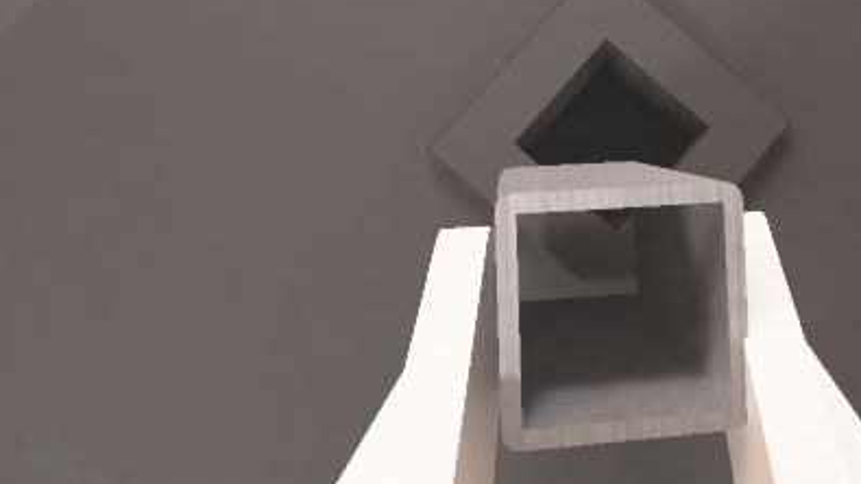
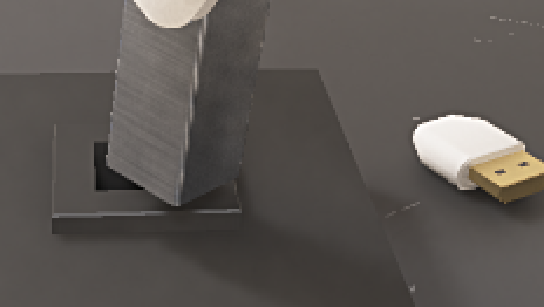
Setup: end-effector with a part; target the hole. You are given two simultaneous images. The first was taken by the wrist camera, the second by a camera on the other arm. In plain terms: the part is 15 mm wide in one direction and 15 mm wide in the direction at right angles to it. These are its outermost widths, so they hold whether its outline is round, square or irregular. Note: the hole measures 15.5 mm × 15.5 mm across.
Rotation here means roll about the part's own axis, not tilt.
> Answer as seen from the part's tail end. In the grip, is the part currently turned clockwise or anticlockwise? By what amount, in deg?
clockwise, 0.1°
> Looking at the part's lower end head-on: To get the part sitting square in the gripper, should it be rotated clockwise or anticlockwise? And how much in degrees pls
clockwise, 0.1°
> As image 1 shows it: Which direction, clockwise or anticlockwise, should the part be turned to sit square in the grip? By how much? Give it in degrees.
anticlockwise, 0.1°
